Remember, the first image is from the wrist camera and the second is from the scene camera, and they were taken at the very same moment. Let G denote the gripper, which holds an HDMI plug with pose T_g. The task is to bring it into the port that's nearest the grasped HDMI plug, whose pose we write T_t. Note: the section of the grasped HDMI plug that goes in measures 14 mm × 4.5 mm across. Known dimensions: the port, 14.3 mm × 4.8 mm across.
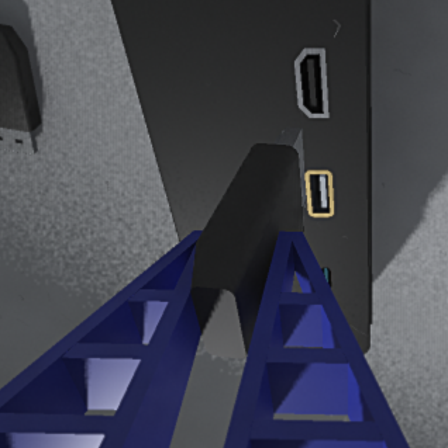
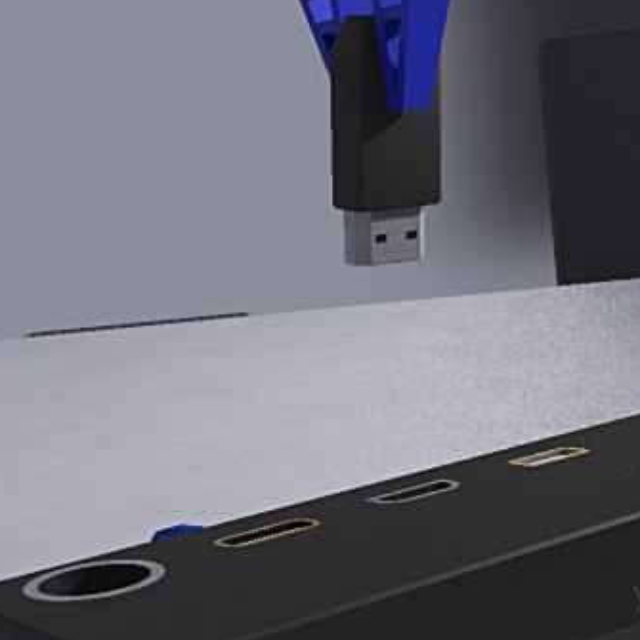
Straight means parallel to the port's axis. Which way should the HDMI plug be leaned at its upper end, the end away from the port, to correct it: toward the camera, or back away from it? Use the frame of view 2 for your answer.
Back away from it
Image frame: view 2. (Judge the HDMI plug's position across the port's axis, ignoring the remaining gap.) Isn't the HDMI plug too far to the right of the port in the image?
No
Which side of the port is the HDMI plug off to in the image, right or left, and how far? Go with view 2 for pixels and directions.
Left, 1 mm
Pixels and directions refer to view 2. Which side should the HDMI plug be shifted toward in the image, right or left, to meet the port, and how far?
Right, 1 mm
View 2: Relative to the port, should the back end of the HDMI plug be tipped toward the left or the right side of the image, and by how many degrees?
Toward the left side, 5.0 degrees
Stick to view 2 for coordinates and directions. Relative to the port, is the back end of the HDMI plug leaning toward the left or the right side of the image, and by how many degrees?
Toward the right side, 5.0 degrees
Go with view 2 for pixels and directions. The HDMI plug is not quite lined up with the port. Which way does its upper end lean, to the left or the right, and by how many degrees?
To the right, 5.0°
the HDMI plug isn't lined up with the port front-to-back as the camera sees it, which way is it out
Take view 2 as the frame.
forward, toward the camera
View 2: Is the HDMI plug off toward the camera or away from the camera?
toward the camera
